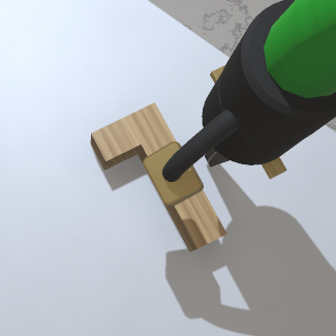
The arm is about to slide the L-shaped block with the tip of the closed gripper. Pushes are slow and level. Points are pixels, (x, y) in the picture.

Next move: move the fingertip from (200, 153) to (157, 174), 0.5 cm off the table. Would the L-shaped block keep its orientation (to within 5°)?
Yes
